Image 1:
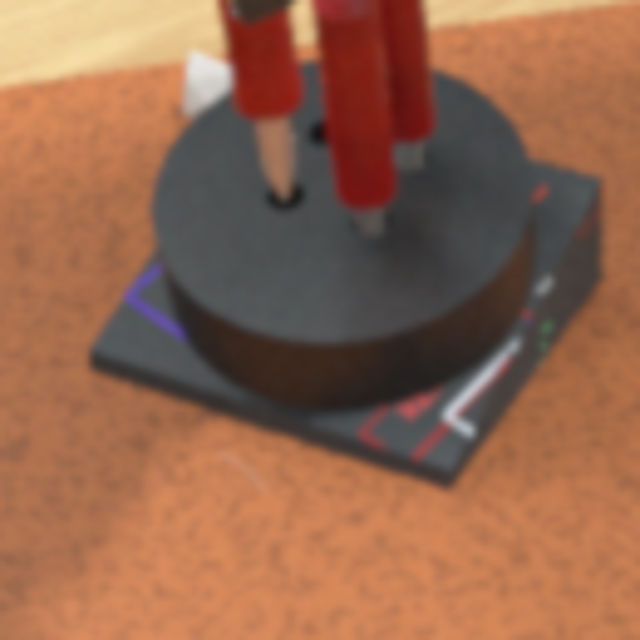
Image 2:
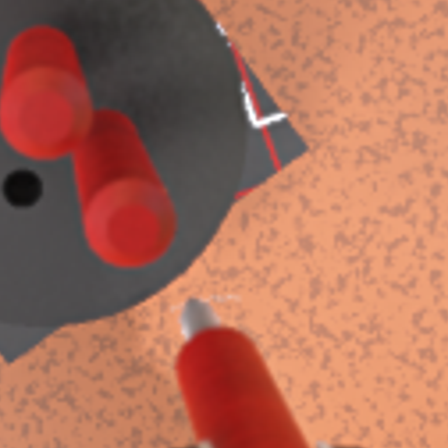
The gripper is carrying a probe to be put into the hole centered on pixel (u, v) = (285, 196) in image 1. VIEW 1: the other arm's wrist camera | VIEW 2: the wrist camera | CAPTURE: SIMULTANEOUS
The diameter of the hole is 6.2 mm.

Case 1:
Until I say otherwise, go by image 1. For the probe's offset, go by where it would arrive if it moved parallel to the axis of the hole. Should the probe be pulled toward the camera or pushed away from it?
pushed

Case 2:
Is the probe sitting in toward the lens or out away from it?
in
